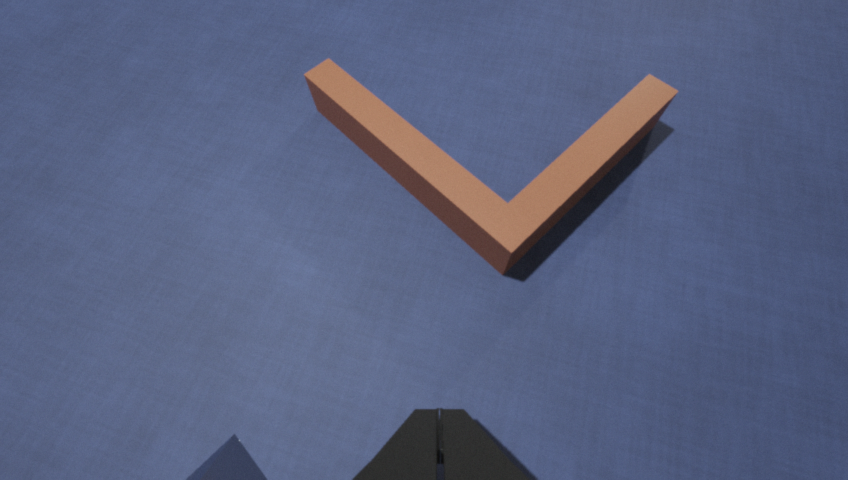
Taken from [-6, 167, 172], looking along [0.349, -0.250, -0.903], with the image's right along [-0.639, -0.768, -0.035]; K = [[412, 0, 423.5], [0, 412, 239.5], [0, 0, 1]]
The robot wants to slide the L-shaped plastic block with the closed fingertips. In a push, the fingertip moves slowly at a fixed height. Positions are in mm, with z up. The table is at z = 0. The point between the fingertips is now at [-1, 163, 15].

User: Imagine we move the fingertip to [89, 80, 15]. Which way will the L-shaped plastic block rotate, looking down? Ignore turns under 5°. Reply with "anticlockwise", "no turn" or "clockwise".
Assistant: clockwise

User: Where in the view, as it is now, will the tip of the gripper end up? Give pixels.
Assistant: [449, 136]

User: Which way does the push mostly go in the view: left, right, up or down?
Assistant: up

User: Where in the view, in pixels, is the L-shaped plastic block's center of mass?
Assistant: [485, 160]
